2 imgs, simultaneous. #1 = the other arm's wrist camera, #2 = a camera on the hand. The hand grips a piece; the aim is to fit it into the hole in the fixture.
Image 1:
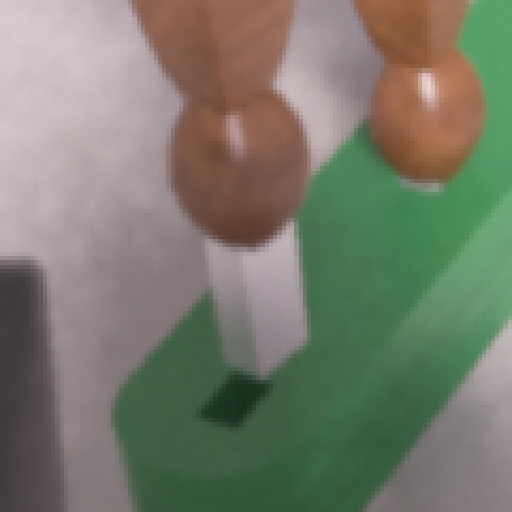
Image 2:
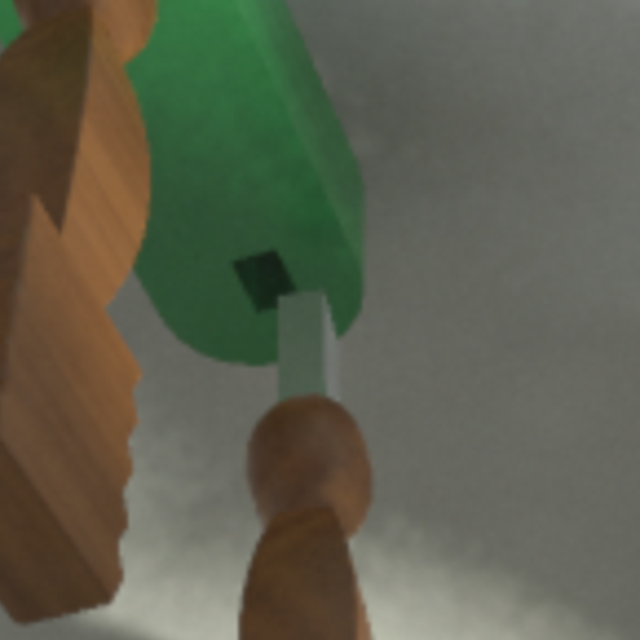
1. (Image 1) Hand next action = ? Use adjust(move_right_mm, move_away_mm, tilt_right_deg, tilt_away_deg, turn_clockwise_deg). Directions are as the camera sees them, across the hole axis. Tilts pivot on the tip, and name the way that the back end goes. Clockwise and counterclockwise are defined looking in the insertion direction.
adjust(-3.2, 2.3, -1, 0, -9)
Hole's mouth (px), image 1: (235, 400)
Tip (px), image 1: (266, 352)
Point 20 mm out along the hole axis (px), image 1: (196, 200)
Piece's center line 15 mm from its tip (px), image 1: (244, 196)
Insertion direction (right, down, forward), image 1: [0.13, 0.73, 0.67]
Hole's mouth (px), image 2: (266, 281)
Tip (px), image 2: (308, 317)
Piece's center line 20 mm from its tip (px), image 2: (309, 492)
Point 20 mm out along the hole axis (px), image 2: (260, 451)
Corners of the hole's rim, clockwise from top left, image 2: (229, 262), (276, 248), (302, 300), (257, 313)
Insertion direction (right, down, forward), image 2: [0.01, -0.76, 0.65]
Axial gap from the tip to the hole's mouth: 6.2 mm
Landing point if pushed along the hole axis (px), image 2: (308, 268)
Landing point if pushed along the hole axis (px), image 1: (277, 410)

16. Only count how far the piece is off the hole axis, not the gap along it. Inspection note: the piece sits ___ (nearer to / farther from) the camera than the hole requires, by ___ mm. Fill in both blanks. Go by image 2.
Nearer to, 1.6 mm

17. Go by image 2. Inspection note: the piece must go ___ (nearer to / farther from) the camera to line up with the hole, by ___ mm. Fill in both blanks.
Farther from, 1.6 mm
